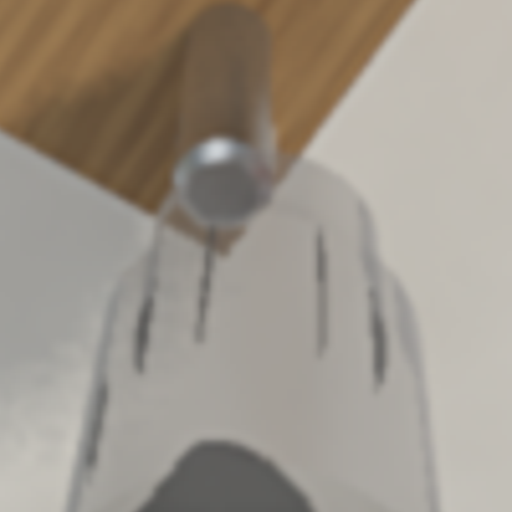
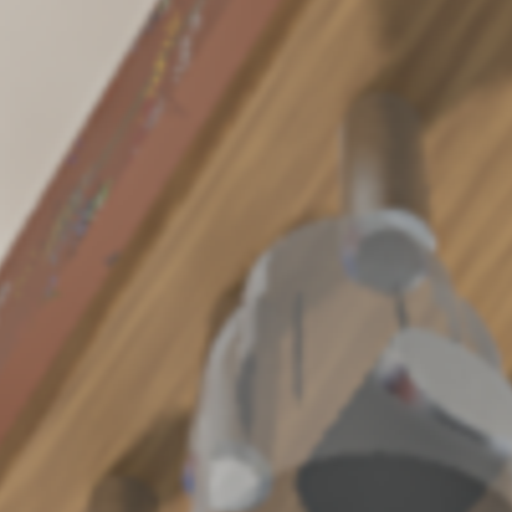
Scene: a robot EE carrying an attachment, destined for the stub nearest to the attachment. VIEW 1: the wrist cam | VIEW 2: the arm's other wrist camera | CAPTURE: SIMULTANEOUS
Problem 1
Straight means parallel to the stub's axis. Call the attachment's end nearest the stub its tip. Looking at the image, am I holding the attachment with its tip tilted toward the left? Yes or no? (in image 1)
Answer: No
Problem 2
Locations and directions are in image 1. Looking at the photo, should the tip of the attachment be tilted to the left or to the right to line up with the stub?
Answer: To the left.
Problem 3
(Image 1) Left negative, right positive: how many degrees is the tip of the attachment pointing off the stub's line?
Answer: 1.5°
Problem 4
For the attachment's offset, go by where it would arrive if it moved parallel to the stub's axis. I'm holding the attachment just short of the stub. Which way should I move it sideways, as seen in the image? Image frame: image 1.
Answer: Left.
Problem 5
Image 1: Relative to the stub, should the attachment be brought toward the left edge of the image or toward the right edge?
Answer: It should be brought toward the left edge.
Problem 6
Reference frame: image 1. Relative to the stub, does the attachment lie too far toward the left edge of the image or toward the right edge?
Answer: It lies too far toward the right edge.
